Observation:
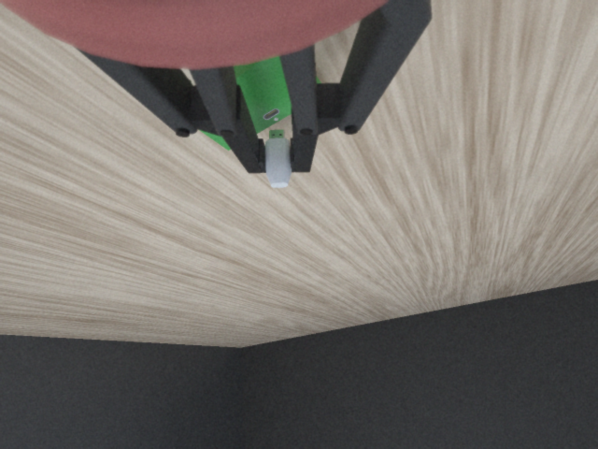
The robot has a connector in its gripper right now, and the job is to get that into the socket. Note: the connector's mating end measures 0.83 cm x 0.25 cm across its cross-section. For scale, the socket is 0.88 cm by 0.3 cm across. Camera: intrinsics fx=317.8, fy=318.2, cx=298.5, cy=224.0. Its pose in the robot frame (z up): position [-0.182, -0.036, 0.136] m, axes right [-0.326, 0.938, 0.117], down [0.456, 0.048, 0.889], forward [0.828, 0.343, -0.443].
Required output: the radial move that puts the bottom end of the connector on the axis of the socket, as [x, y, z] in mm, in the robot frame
[-2.2, -2.9, 0.0]
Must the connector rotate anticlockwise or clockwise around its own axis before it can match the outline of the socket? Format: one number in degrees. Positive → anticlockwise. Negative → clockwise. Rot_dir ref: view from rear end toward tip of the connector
33
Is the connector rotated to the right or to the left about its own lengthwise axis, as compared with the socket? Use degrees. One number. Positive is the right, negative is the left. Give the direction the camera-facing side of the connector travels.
33
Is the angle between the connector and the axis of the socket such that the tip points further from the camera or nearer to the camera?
nearer
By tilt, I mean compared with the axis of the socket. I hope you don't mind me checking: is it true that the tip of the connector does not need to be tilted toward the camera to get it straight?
Yes
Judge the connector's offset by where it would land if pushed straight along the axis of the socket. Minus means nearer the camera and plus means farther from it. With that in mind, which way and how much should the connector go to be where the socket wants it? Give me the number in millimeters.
-3.1 mm
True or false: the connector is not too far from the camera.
False
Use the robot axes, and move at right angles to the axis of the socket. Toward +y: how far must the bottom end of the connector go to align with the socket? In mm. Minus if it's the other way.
-2.9
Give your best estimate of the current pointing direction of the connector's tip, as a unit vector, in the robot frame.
[-0.13, 0.01, -0.99]
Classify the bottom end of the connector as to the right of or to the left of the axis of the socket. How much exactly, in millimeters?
right, 2.0 mm
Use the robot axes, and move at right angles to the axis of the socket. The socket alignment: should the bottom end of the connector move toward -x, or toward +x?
-x
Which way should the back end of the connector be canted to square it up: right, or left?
It should be canted right.
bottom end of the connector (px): (276, 130)
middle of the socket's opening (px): (271, 114)
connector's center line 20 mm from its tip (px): (278, 164)
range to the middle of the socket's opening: 17.7 cm
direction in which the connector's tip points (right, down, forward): [-0.06, -0.94, 0.34]
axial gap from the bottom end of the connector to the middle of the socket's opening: 8.9 mm
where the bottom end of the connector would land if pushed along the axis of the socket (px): (275, 118)
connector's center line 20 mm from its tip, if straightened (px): (280, 161)
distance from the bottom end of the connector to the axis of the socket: 3.7 mm
